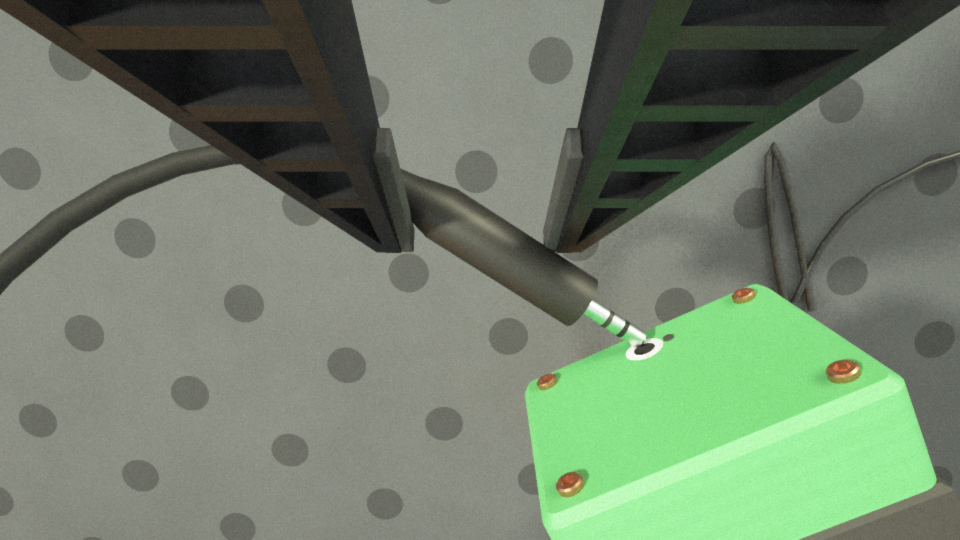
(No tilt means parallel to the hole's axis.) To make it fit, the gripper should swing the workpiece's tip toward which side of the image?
Left

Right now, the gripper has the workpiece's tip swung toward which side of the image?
Right

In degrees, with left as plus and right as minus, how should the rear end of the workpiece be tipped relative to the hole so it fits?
-31.1°

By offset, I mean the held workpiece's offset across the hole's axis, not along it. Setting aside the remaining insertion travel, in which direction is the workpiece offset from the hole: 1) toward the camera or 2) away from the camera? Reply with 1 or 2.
2
